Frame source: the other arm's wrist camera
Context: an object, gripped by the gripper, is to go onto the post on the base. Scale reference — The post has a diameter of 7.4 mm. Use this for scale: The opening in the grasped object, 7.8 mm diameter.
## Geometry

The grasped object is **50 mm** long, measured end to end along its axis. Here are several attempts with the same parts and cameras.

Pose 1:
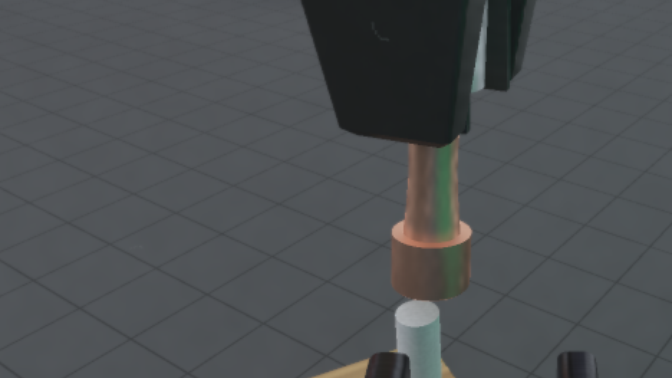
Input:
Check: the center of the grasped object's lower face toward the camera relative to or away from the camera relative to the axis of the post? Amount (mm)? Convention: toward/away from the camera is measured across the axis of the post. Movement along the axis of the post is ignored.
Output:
2 mm away
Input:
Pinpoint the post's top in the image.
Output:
(417, 313)
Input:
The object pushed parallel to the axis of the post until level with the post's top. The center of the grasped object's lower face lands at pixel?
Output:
(431, 303)

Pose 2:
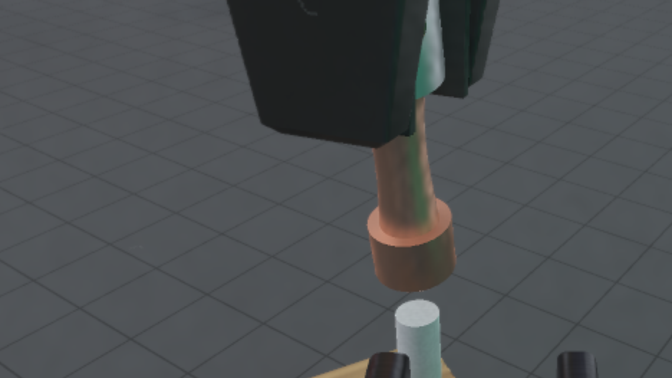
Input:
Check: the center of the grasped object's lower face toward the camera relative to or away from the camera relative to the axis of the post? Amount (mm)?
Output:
0 mm
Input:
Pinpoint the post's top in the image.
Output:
(417, 313)
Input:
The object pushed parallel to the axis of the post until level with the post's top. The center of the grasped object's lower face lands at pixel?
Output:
(418, 313)

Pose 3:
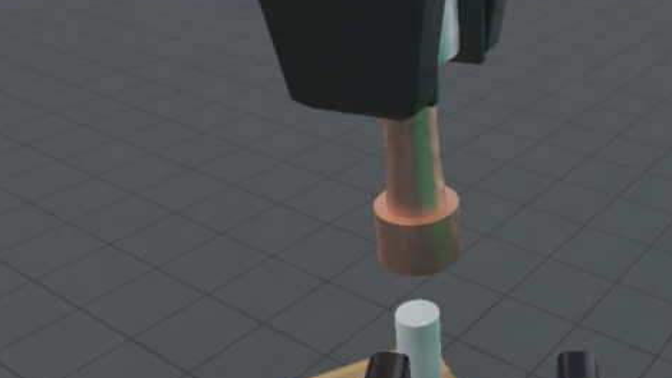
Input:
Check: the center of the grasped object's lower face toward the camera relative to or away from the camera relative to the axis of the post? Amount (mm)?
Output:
1 mm toward
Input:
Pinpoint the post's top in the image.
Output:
(417, 313)
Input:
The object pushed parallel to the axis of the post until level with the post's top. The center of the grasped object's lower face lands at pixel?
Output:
(423, 315)

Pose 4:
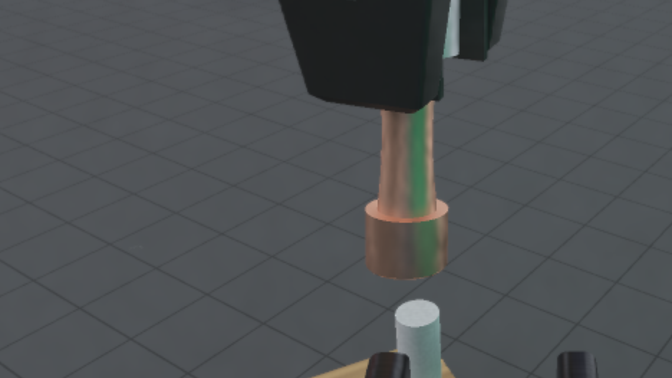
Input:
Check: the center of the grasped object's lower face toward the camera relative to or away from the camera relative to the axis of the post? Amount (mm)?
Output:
0 mm
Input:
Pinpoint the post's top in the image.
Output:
(417, 313)
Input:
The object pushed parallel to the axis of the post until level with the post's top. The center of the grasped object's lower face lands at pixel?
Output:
(409, 313)

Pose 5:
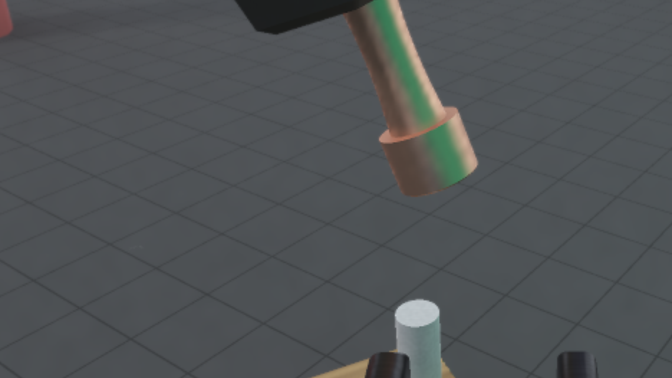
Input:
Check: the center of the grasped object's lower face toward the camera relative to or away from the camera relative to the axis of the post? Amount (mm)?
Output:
4 mm away
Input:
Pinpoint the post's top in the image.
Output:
(417, 313)
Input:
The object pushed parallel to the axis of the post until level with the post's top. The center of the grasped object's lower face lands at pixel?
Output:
(443, 296)

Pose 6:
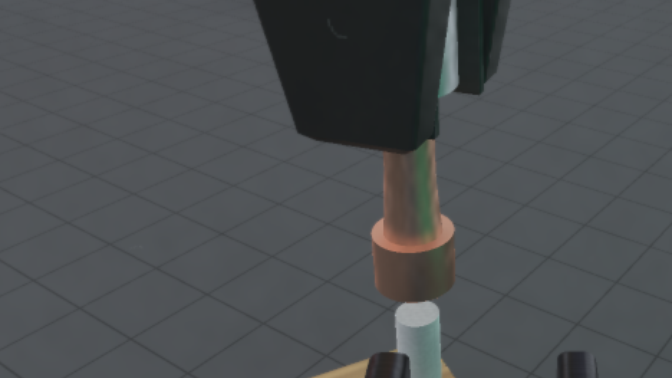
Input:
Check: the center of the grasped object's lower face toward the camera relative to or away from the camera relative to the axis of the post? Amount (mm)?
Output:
0 mm
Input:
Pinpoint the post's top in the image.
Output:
(417, 313)
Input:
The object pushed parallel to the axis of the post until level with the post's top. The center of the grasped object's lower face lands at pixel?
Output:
(417, 313)

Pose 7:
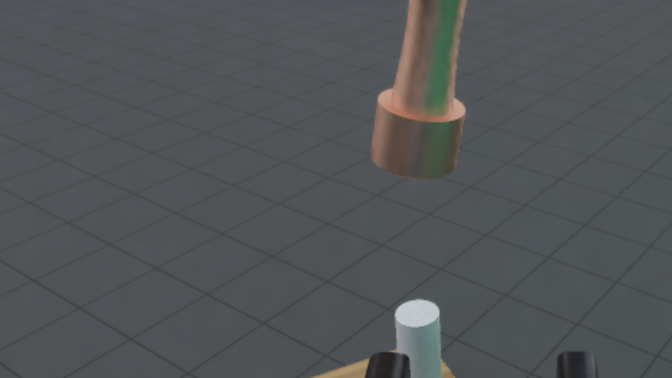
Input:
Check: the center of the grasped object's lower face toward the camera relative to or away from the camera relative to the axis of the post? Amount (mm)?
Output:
1 mm away
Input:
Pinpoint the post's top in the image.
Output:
(417, 313)
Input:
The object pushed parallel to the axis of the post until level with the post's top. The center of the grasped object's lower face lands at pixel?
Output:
(420, 308)

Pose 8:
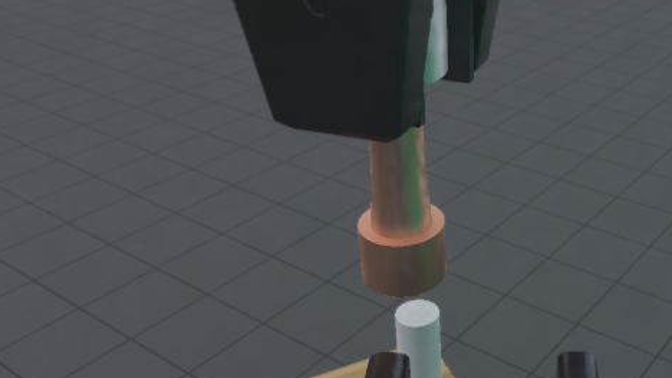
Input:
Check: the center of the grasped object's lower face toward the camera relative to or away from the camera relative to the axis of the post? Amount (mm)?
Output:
4 mm toward
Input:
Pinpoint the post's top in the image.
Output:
(417, 313)
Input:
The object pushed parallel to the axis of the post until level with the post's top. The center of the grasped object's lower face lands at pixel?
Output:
(407, 327)
